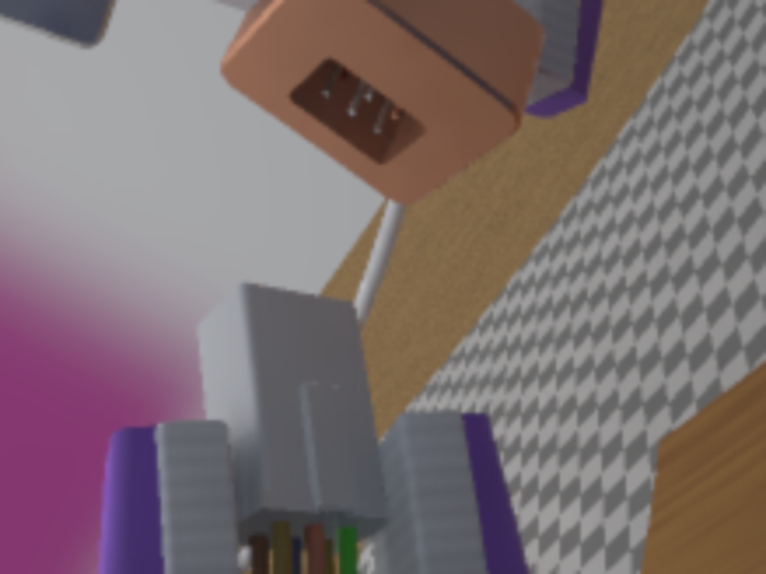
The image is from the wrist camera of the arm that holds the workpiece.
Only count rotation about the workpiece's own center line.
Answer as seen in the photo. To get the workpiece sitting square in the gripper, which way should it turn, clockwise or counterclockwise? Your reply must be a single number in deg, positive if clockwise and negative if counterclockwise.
-20
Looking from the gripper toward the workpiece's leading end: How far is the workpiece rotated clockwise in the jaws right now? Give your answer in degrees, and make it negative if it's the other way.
20
